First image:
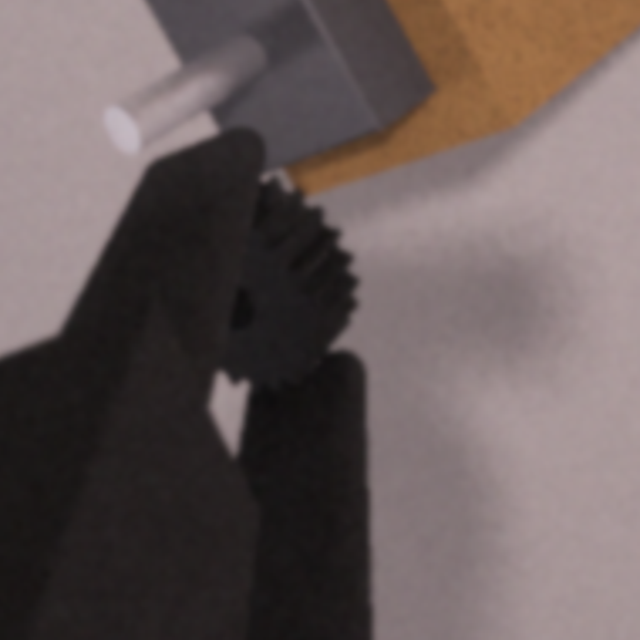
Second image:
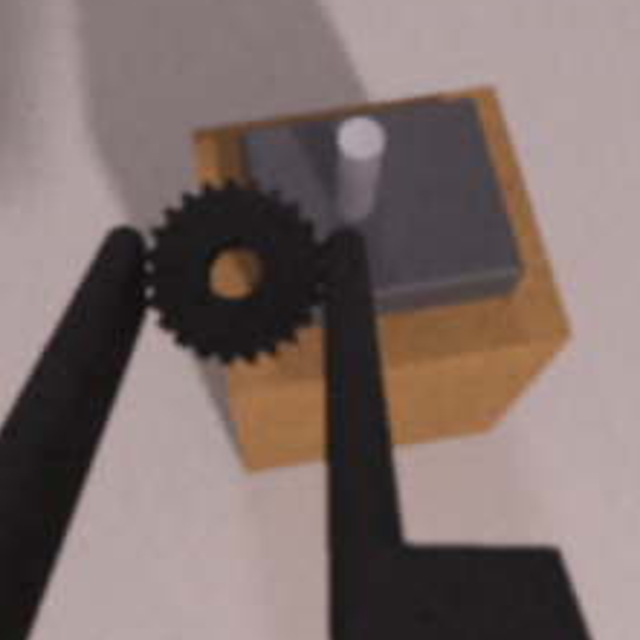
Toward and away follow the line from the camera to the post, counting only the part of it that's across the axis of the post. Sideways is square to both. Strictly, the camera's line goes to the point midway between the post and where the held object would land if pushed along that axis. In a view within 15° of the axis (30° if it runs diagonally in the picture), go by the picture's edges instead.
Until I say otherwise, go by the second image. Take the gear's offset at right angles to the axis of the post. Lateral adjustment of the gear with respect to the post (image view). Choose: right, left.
Right

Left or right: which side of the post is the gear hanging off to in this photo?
left

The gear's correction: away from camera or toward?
Away from the camera.

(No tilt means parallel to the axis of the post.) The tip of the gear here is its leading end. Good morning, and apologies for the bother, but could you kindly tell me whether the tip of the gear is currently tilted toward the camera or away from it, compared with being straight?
Away
